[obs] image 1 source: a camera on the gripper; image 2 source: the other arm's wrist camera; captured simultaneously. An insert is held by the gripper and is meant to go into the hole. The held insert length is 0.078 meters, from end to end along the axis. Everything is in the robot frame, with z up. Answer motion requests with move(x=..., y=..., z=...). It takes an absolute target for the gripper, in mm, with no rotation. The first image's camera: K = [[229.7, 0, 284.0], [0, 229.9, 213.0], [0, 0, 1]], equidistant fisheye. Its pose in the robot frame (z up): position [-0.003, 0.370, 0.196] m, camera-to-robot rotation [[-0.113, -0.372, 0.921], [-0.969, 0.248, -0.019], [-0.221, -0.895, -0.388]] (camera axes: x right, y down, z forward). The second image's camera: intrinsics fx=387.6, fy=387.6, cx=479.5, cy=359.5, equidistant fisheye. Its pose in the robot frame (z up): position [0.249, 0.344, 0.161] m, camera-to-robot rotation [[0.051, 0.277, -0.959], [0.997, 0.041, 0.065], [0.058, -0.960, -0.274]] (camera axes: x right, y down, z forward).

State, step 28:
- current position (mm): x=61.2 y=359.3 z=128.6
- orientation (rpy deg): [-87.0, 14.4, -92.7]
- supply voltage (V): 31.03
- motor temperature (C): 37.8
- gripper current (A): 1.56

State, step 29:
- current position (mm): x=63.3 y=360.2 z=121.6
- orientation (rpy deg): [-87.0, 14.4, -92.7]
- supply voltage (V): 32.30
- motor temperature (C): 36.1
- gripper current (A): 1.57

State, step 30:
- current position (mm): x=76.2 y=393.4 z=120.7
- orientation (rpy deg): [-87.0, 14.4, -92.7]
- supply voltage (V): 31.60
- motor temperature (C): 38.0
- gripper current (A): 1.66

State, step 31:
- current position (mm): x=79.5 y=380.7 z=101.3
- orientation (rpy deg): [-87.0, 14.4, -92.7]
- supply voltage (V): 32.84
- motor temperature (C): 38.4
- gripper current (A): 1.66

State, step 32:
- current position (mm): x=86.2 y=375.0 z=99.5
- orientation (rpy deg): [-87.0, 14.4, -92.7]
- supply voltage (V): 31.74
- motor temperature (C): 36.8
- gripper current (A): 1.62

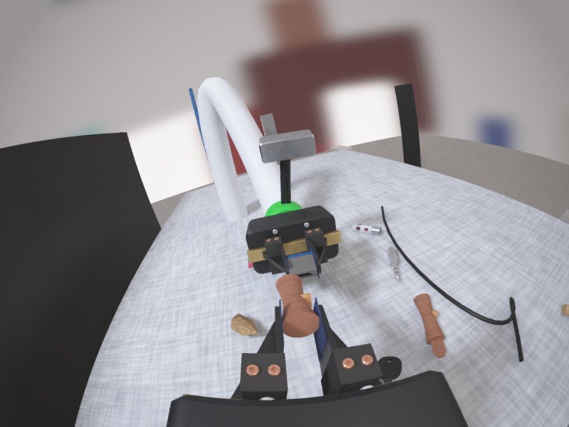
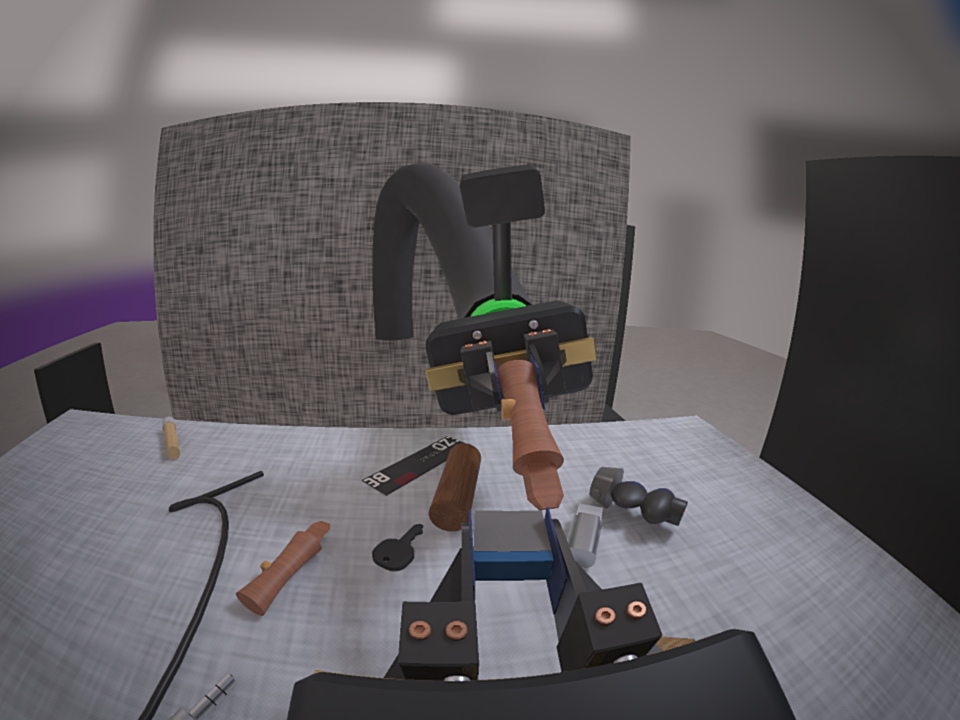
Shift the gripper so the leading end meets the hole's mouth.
move(x=86.1, y=361.3, z=94.8)
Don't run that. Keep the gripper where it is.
move(x=86.2, y=375.0, z=99.5)
